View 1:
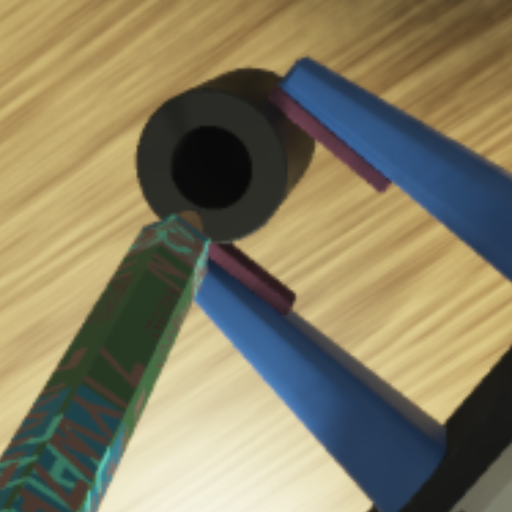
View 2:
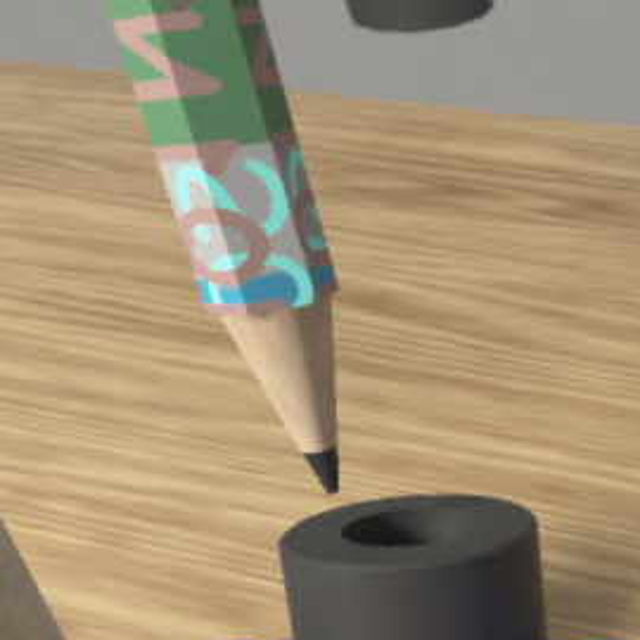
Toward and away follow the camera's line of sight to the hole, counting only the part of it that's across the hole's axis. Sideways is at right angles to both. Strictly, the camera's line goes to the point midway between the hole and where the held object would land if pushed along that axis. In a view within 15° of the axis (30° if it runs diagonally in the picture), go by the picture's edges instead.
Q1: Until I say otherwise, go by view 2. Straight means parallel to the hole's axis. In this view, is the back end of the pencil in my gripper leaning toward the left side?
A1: Yes

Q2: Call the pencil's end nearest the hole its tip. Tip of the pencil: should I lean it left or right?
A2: Left.

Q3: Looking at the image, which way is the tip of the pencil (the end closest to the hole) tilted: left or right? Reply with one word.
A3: right

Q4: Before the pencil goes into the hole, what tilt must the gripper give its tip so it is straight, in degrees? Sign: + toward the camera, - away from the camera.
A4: +3°

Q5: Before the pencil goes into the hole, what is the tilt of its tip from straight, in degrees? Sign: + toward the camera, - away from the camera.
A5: -3°

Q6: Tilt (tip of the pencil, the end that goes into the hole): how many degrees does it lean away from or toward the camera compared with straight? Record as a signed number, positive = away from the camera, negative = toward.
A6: 3°

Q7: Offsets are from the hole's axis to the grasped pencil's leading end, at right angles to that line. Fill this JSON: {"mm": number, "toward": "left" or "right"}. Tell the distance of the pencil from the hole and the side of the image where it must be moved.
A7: {"mm": 6, "toward": "right"}

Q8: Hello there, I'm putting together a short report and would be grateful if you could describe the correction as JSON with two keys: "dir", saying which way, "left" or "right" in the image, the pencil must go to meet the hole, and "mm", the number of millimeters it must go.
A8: {"dir": "right", "mm": 6}
